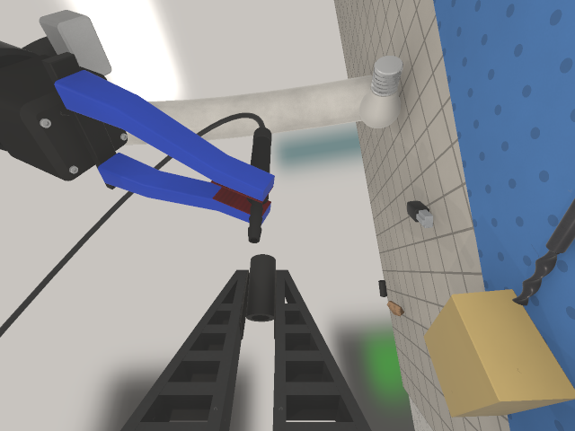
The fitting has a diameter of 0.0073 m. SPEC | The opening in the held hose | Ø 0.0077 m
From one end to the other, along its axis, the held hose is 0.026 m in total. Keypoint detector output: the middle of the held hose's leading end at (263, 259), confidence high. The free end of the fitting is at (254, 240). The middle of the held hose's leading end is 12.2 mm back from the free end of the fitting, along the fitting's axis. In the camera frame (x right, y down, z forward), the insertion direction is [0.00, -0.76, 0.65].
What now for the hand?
Swing the held hose's back end 4 deg toward the viewer, pivoting on its leading end. Move the held hose 5 mm to the left and 2 mm away from the viewer. Then push it straight on.
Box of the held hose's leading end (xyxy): [250, 253, 275, 265]
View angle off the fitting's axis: 56 deg
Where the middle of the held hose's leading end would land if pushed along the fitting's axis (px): (264, 238)
